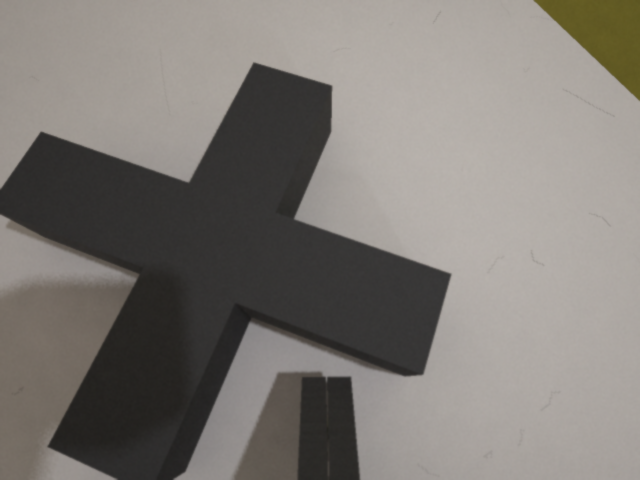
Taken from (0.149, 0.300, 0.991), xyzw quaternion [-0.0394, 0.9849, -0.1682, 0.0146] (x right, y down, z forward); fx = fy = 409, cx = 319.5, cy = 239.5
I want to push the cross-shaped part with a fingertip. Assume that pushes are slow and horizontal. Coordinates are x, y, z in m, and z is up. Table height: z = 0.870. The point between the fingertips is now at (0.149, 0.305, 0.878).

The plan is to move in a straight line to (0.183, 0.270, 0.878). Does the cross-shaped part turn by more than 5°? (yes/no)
no
